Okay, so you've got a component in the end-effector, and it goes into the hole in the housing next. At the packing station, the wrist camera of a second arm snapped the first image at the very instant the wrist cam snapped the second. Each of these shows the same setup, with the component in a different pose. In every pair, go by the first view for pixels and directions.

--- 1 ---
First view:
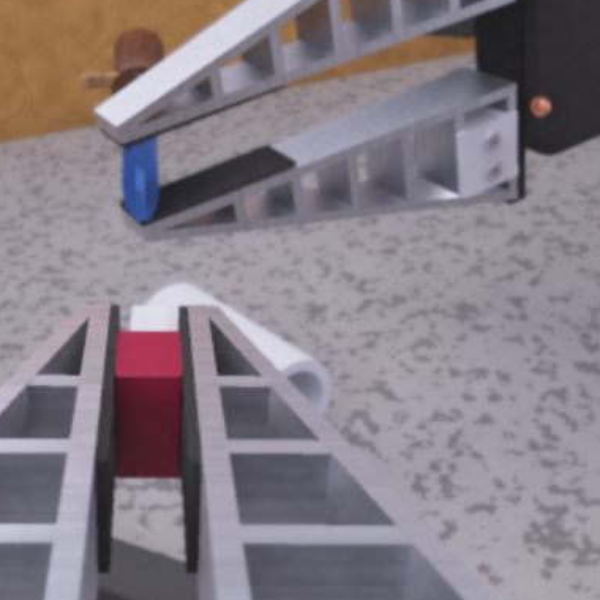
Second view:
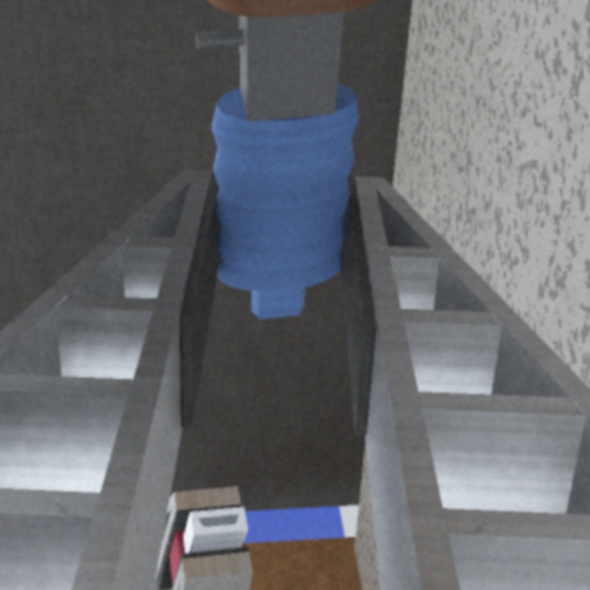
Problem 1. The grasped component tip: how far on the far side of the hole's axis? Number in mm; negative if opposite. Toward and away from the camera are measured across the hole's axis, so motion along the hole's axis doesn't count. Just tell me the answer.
-0.1
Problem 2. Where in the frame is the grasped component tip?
(140, 205)

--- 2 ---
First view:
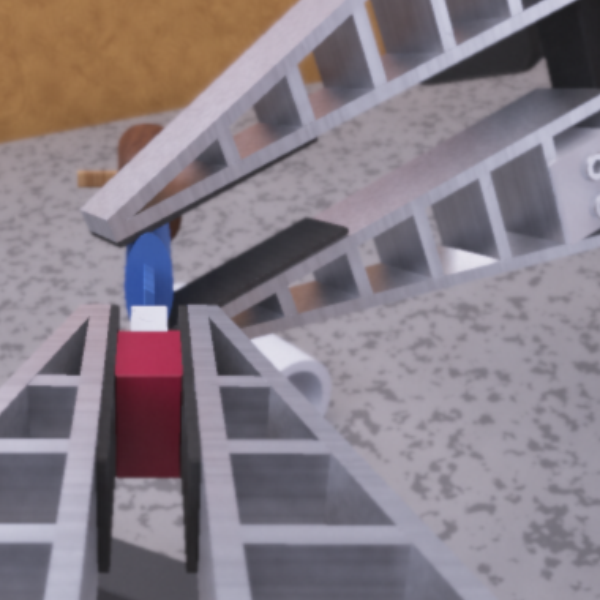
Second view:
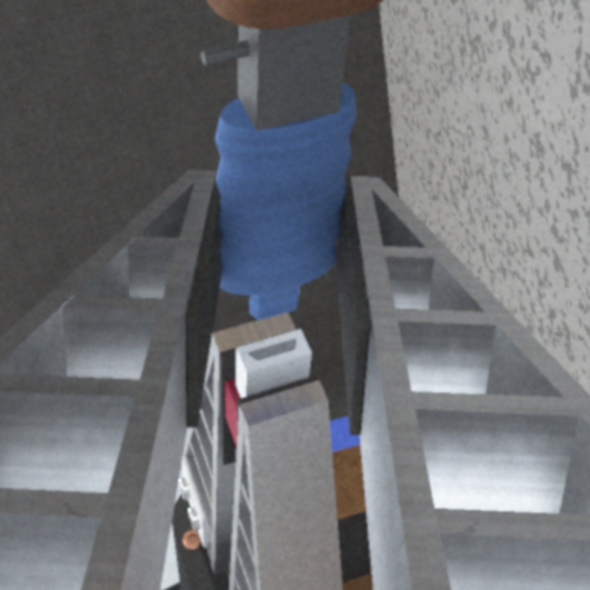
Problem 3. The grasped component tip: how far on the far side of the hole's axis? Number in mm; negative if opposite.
-0.1
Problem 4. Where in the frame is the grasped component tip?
(149, 312)

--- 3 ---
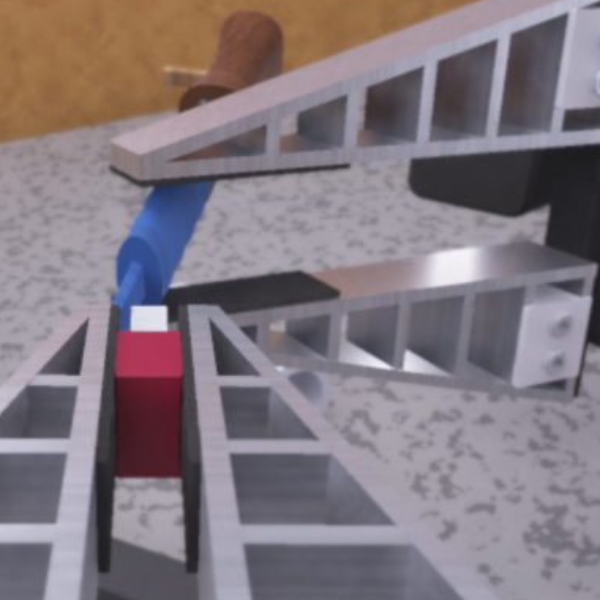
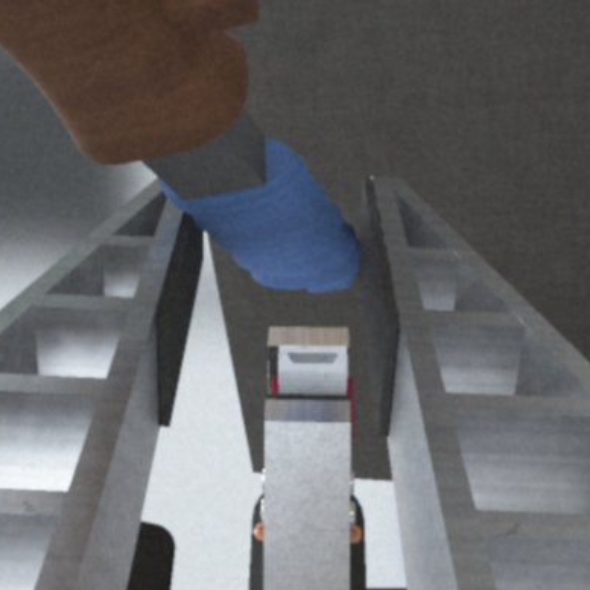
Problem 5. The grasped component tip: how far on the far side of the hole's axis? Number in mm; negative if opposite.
2.8
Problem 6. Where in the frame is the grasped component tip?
(118, 322)

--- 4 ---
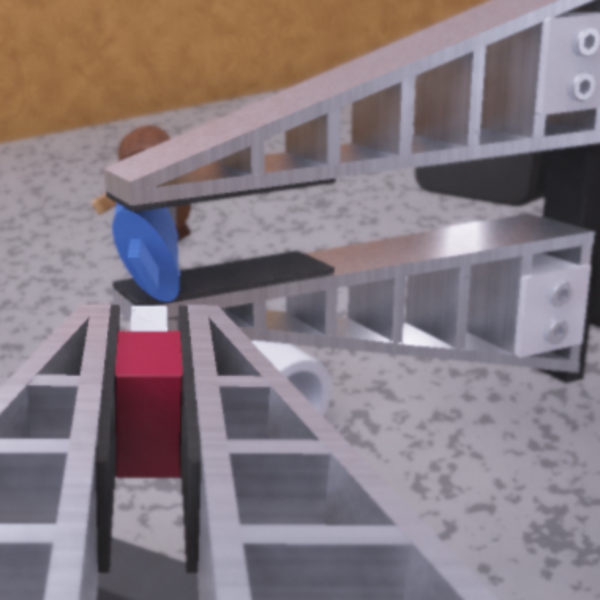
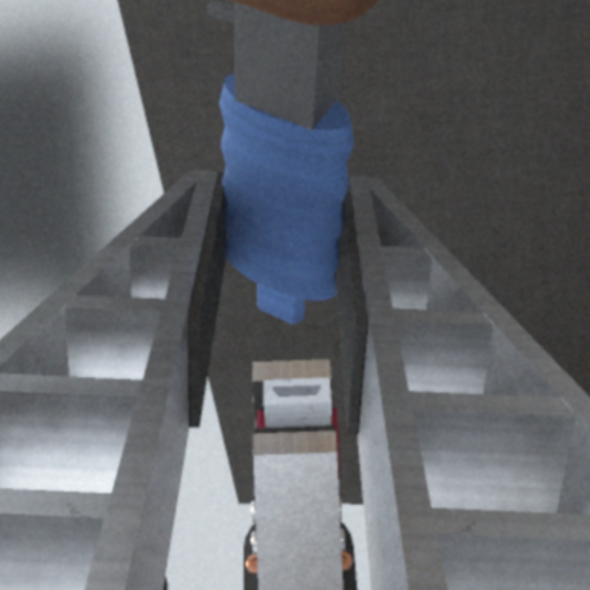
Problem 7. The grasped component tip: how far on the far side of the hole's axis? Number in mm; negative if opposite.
-2.4
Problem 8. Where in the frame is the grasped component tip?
(144, 275)
